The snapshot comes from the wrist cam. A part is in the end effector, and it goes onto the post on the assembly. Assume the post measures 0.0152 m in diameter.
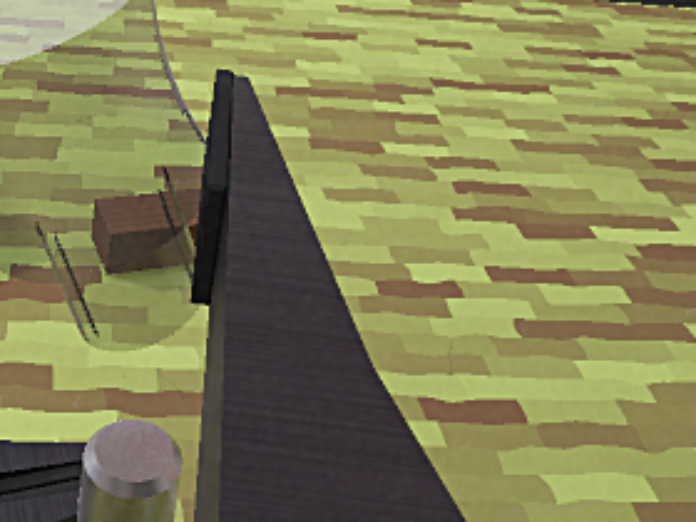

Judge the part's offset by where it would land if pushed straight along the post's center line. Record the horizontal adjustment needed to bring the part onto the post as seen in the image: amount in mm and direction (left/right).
1.4 mm right
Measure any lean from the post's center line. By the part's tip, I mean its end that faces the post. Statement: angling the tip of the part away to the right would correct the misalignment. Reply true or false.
false
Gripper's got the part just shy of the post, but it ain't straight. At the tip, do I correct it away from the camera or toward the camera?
Toward
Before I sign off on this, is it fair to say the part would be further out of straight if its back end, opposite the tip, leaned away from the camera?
No
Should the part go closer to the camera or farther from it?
Farther
